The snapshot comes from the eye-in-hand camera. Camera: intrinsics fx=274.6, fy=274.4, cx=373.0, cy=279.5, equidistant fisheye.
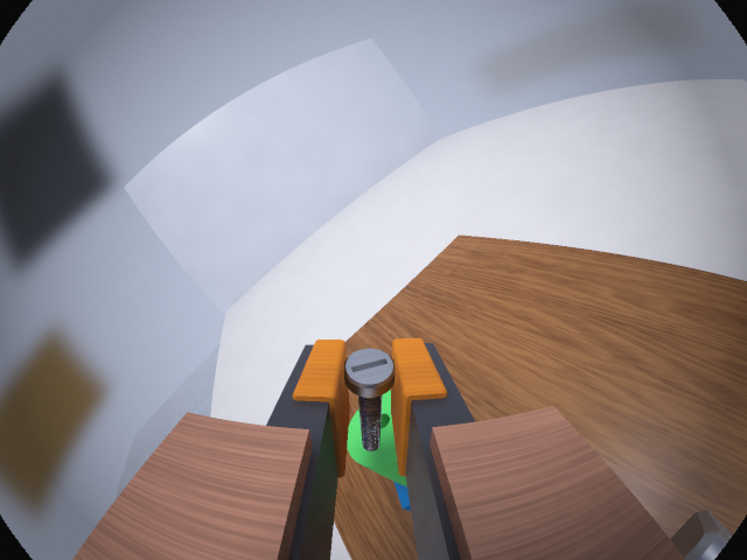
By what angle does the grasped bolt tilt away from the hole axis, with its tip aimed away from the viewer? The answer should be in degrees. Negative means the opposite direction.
27

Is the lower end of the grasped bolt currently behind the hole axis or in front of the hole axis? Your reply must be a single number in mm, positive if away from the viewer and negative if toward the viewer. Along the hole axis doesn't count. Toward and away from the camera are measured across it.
-9.1

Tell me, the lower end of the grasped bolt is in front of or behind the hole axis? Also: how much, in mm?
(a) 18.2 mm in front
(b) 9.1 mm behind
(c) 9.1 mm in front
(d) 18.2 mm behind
c

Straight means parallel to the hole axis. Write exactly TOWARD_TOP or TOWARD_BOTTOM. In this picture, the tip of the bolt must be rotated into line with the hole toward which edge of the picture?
TOWARD_TOP

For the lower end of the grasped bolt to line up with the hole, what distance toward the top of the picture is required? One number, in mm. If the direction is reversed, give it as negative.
9.1

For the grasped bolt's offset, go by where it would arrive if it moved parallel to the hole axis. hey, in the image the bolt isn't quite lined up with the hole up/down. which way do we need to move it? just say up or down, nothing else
up

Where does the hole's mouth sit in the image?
(382, 421)

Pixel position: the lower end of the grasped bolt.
(371, 444)

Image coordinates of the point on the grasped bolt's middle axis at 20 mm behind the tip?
(370, 416)

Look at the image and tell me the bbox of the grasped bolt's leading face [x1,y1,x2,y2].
[362, 436, 379, 451]

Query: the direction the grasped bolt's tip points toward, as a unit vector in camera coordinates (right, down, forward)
[0.00, 0.85, 0.53]

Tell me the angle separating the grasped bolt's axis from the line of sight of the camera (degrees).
23

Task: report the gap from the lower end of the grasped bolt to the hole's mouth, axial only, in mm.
6.7

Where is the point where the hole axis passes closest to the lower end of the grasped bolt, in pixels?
(372, 413)

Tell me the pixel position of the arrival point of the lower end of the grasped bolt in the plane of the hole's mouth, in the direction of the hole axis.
(381, 451)
